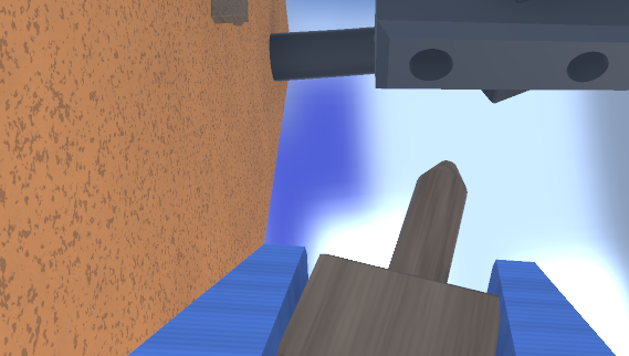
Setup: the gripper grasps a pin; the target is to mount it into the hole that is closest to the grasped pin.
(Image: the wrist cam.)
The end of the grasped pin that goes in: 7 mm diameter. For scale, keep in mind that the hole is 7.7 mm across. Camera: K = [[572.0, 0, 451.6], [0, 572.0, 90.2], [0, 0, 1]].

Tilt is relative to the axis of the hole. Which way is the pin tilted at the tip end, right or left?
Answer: Right
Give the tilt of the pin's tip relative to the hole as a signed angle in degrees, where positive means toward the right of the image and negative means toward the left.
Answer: +16°
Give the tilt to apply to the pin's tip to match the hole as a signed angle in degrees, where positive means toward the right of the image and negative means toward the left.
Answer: -16°
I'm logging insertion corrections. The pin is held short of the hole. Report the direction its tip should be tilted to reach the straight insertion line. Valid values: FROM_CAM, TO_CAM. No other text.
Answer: TO_CAM
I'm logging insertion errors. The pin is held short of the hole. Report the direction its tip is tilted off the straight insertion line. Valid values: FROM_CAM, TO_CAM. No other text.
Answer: FROM_CAM
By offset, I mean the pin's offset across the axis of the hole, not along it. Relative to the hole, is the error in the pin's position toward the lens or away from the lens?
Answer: Toward the lens
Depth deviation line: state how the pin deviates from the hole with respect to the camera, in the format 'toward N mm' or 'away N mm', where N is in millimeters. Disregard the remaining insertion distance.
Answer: toward 3.3 mm
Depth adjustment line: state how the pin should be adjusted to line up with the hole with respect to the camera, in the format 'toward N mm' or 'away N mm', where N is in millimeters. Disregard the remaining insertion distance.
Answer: away 3.3 mm
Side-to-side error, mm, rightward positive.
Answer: 0.7 mm
